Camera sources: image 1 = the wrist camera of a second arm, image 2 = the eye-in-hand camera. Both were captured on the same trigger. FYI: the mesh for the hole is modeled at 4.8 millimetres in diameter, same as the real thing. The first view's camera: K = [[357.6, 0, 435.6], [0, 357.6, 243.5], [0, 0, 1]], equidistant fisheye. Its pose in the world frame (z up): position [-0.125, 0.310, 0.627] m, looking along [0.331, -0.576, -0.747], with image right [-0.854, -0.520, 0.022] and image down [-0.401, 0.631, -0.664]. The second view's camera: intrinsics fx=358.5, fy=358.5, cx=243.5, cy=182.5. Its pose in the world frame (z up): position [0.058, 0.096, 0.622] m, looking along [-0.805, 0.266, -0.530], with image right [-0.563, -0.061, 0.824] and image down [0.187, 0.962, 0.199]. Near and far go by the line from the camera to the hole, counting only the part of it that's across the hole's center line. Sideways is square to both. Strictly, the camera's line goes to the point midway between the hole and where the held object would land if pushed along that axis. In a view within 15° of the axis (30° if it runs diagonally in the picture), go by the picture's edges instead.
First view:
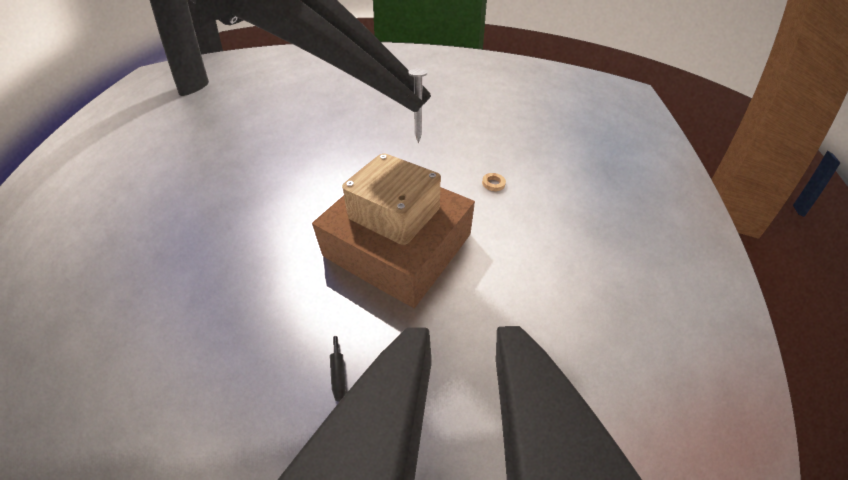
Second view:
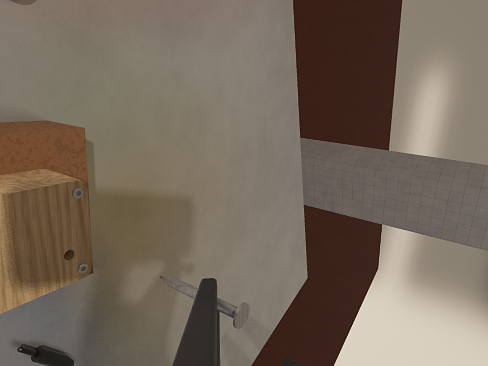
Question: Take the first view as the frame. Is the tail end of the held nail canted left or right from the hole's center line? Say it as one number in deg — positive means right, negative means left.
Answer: 0
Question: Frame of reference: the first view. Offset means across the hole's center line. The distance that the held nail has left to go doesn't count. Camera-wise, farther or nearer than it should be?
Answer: Nearer
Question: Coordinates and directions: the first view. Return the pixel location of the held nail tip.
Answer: [418, 142]
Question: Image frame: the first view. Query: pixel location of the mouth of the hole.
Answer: [402, 196]
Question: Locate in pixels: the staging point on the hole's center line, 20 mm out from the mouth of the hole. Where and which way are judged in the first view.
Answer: [400, 171]
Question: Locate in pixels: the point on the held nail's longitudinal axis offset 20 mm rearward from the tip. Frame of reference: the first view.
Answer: [418, 110]
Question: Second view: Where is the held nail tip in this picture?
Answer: [159, 276]
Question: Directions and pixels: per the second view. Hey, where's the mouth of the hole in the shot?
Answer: [70, 255]
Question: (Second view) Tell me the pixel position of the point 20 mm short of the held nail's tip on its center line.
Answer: [196, 294]
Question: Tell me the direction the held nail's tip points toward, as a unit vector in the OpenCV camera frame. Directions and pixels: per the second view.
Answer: [-0.82, -0.20, 0.53]
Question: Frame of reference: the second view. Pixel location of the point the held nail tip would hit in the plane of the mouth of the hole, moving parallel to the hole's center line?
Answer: [95, 245]
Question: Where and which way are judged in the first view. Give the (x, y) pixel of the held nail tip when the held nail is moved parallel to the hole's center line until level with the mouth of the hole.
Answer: [419, 203]
